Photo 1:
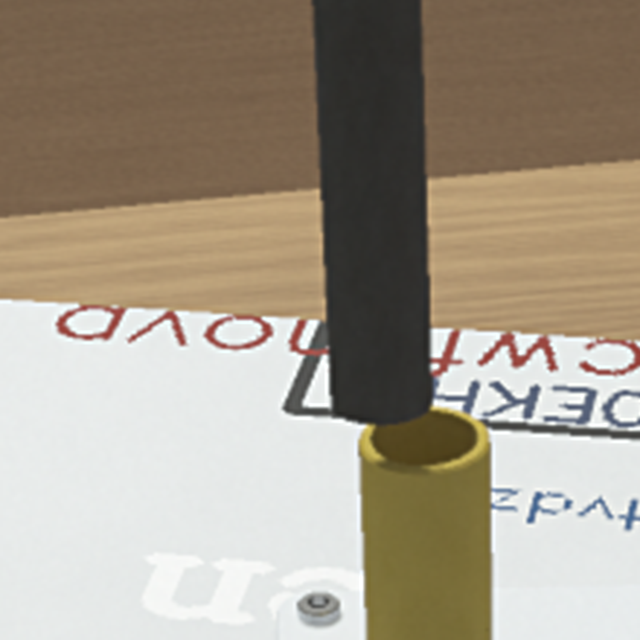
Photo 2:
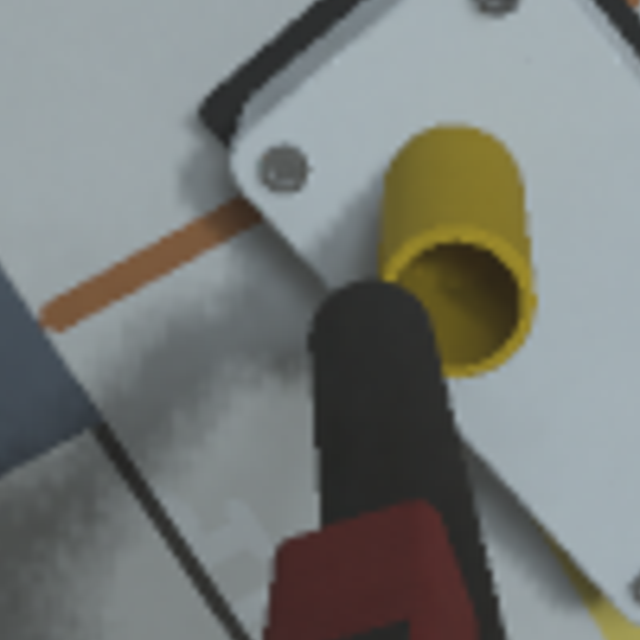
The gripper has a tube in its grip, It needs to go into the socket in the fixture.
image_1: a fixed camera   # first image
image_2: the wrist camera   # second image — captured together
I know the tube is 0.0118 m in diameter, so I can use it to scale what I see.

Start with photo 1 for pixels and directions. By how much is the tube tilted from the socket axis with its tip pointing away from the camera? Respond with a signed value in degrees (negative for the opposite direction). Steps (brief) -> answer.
Tip at (381, 403)
30 mm back along its center line: (372, 156)
If it were straight, that would be at (373, 166)
The difference has a component of 11.1 px further from the camera
At about 4.03 px/mm, that's 11.1 / 4.03 = 2.8 mm
Its rear end leans asin(2.8 / 30) = 5° that way, so its tip points nearer to the camera
So: -5
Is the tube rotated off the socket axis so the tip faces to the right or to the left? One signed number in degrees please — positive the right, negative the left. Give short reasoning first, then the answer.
Tip at (381, 403)
30 mm back along its center line: (372, 156)
If it were straight, that would be at (373, 166)
The difference has a component of 1.0 px to the left
At about 9.15 px/mm, that's 1.0 / 9.15 = 0.1 mm
Its rear end leans asin(0.1 / 30) = 0° that way
So: 0
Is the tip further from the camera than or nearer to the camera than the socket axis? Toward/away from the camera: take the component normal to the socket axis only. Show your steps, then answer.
Photo 1: tip at (381, 403), socket at (424, 437)
Photo 2: tip at (371, 340), socket at (456, 305)
Let g be the gap along the axis, d the offset away from photo 1's camera, and s the offset to the right in photo 1
s ≈ -4.8 mm
In photo 1 it looks 4.0 mm out along the axis: 0.86 g + 0.52 d = 4.0
In photo 2 it looks 3.1 mm out along the axis: 0.33 g - 0.59 d + 0.73 s = 3.1
Solving: g = 8.5 mm, d = -6.4 mm
So: Nearer
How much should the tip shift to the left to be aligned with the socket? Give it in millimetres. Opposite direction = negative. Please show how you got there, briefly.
Tip at (381, 403), socket at (424, 437)
Gap along the axis ≈ 8.5 mm
Pushed straight in, it lands at (383, 467)
Its miss has a component of 41.3 px to the left
Scale that way ≈ 8.63 px/mm
Offset = 41.3 / 8.63 = 4.8 mm
So: -4.8
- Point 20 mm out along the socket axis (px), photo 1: (420, 287)
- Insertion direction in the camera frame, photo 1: [0.06, 0.86, 0.51]
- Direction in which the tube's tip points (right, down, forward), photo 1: [0.06, 0.90, 0.43]
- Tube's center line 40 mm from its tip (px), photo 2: (394, 488)
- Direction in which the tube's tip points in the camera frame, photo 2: [-0.07, -0.40, 0.92]
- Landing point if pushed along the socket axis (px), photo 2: (373, 310)
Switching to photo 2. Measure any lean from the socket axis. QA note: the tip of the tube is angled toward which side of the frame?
Left
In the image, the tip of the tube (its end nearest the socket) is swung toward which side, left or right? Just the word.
left
